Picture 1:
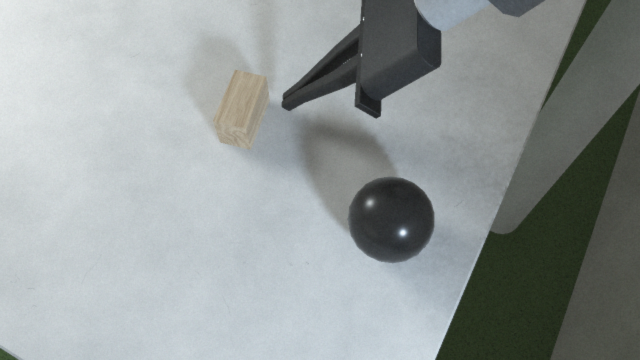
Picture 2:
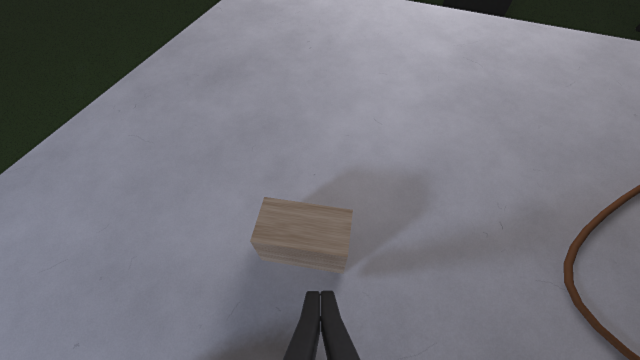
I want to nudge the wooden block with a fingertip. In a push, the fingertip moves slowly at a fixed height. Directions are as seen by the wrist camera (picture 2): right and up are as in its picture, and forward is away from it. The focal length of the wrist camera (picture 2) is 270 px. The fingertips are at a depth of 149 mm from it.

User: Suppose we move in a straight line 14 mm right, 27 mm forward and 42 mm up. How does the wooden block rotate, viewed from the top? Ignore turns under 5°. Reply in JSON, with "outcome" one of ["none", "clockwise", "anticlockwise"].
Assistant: {"outcome": "anticlockwise"}
